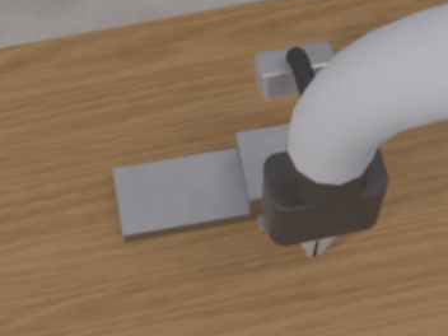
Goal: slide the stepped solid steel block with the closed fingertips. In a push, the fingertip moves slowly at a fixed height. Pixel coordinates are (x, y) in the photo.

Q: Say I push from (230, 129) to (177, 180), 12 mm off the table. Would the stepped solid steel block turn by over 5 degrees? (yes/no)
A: yes
